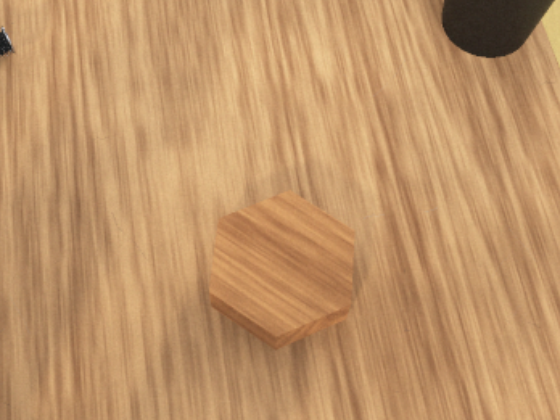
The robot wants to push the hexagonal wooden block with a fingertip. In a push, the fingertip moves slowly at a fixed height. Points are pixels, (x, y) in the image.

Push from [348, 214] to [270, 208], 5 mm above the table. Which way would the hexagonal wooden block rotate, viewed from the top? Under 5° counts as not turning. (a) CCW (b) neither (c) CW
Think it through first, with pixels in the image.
In the image, it goes mostly left.
The center of mass is at [282, 269].
The push's line passes above the center of mass.
Pushing left, above the center of mass, turns it counterclockwise.
Answer: a
